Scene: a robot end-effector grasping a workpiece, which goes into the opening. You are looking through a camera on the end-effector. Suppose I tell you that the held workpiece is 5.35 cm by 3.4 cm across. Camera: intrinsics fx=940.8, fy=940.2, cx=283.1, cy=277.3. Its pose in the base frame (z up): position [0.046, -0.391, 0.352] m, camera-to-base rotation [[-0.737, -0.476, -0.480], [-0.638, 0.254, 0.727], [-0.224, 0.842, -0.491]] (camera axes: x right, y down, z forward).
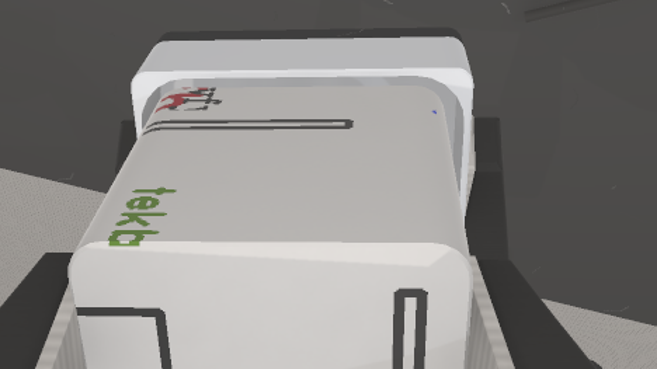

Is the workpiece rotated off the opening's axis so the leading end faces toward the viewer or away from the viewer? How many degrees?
0°
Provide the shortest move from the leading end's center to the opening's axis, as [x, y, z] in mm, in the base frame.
[-2.3, 1.7, 1.5]
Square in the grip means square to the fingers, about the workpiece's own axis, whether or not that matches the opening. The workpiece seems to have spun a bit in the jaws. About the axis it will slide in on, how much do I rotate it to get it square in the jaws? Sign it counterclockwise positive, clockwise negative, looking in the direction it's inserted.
-3°
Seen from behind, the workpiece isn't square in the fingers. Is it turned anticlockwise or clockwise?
anticlockwise
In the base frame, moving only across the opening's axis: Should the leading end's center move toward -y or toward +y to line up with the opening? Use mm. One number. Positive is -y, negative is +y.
-2
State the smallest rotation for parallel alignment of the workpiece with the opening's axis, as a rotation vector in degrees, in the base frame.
[0, 0, 0]
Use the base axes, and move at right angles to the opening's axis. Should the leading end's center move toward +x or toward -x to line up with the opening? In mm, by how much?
-x, 2 mm
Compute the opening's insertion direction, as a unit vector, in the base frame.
[-0.23, 0.44, -0.87]
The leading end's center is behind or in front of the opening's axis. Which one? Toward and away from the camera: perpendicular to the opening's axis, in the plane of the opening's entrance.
in front
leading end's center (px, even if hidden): (300, 171)
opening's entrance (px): (302, 180)
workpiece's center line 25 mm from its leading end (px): (290, 232)
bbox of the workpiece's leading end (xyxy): [155, 86, 442, 247]
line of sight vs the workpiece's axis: 25°
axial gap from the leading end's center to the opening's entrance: 3 mm
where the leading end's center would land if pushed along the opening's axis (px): (301, 165)
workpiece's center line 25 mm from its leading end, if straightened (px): (290, 232)
